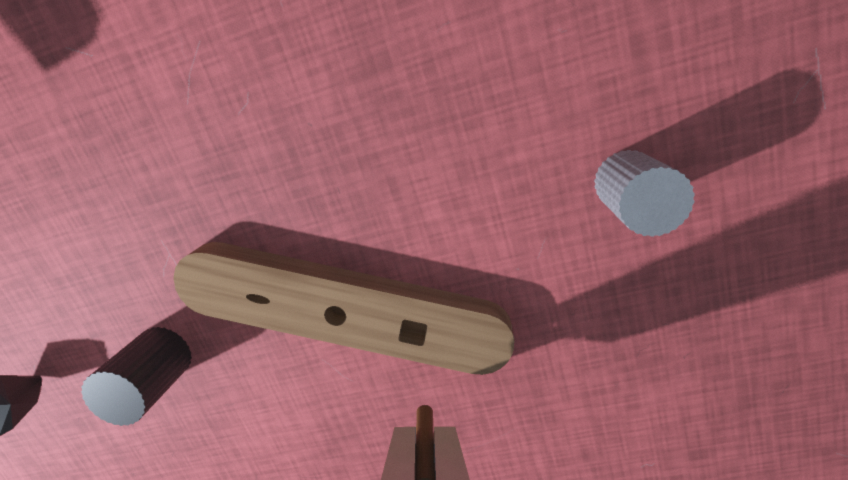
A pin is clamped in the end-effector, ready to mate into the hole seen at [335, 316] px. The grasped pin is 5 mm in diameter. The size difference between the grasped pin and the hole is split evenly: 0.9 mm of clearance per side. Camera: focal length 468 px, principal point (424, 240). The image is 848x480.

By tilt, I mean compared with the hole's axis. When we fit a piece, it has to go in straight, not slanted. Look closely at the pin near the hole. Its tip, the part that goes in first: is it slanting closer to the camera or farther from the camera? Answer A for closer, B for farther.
B
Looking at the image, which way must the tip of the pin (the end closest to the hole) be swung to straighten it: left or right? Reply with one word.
right
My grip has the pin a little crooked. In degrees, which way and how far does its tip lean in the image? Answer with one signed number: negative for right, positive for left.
4°
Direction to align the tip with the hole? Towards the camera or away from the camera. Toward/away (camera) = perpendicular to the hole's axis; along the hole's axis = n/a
Towards
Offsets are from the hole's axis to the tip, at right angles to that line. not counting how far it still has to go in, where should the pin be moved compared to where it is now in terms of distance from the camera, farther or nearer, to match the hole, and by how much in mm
nearer, 18.7 mm
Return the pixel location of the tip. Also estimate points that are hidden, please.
(424, 412)
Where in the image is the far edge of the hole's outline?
(332, 325)
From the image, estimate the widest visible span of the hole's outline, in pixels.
23 px
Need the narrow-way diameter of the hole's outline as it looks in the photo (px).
19 px
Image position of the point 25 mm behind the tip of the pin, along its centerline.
(425, 471)
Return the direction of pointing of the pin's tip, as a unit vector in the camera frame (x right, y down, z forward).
[0.00, -0.25, 0.97]
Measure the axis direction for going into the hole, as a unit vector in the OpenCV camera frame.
[0.09, -0.35, 0.93]
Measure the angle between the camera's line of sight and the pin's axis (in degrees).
35°
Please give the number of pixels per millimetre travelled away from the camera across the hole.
2.8
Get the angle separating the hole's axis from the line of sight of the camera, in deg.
34°
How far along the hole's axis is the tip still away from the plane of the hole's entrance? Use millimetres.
7.6 mm
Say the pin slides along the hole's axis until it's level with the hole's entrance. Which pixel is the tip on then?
(426, 395)
